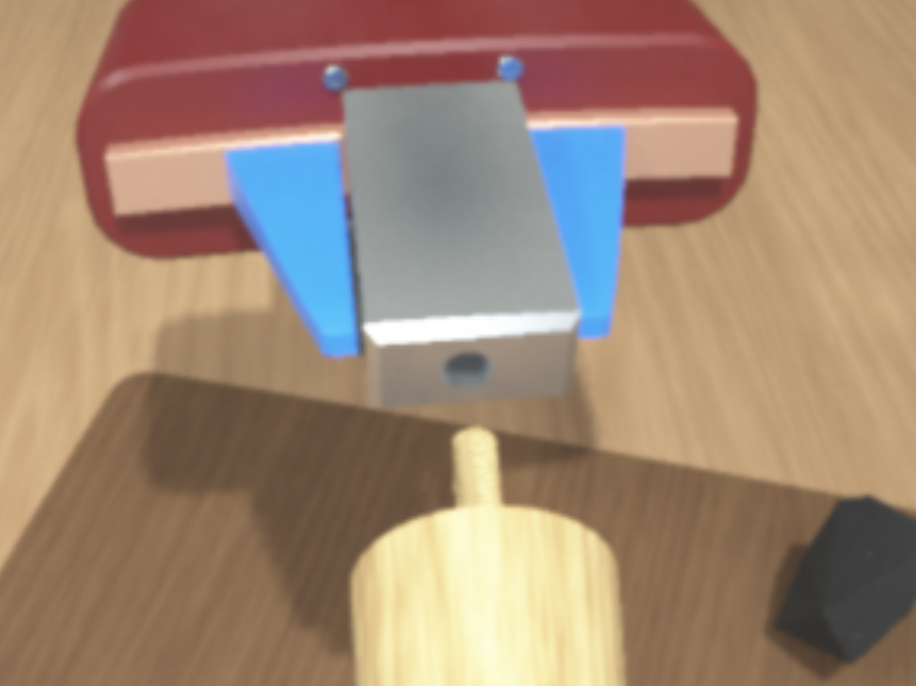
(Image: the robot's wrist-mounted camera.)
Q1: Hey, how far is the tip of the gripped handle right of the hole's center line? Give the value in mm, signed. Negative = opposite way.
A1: -0.7

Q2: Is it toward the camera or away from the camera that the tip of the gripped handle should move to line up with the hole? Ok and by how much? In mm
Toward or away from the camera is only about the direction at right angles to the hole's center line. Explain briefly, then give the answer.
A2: Tip at (474, 442), hole at (467, 370)
Gap along the axis ≈ 18.6 mm
Pushed straight in, it lands at (458, 346)
Its miss has a component of 25.0 px toward the camera
Scale that way ≈ 4.73 px/mm
Offset = 25.0 / 4.73 = 5.3 mm
So: 5.3 mm away
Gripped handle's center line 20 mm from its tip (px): (482, 563)
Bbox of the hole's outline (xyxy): [442, 352, 492, 387]
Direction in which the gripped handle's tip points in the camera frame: [-0.01, -0.79, 0.62]
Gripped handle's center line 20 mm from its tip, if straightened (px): (493, 562)
